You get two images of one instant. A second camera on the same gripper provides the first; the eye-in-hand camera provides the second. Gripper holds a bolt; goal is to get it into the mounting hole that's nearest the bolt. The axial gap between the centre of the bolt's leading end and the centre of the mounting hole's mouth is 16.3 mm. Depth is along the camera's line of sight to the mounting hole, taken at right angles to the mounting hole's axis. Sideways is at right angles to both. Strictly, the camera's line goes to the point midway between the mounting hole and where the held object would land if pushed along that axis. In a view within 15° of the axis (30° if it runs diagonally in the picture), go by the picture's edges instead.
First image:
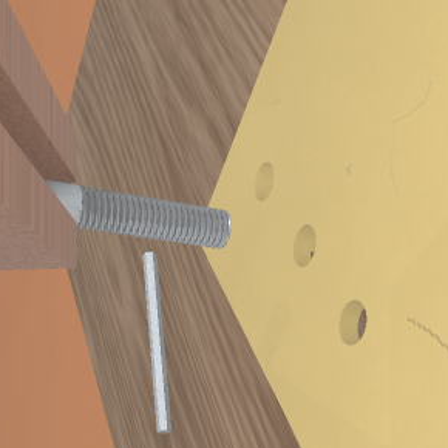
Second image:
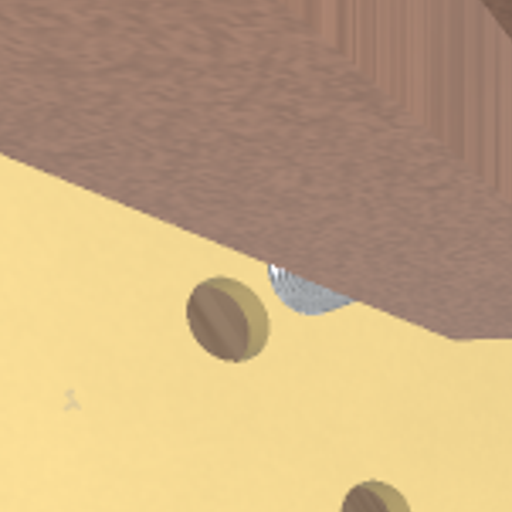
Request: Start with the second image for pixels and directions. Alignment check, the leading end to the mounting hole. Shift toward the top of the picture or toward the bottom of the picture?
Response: Down

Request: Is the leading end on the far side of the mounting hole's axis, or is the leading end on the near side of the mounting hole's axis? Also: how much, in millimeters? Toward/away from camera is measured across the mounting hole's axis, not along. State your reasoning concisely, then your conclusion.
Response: The second image: leading end at (304, 276), mounting hole at (228, 319)
The first image: leading end at (222, 229), mounting hole at (304, 245)
Let g be the gap along the axis, d the offset away from the second image's camera, and s the offset downward in the second image
s ≈ -0.9 mm
In the second image it looks 6.3 mm out along the axis: 0.47 g + 0.88 d + 0.01 s = 6.3
In the first image it looks 12.9 mm out along the axis: 0.84 g + 0.35 d + 0.4 s = 12.9
Solving: g = 16.5 mm, d = -1.6 mm
So: Near side, 1.6 mm

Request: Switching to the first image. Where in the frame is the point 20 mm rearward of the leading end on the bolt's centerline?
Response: (100, 210)

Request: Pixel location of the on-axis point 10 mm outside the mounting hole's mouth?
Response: (252, 237)

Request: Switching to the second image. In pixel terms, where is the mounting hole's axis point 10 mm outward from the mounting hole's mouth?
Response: (286, 297)

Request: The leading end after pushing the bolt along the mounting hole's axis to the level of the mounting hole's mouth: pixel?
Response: (207, 315)

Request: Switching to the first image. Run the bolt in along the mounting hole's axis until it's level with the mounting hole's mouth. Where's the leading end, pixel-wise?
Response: (310, 243)

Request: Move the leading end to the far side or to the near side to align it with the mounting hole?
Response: Far side

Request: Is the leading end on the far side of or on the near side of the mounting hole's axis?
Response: Near side
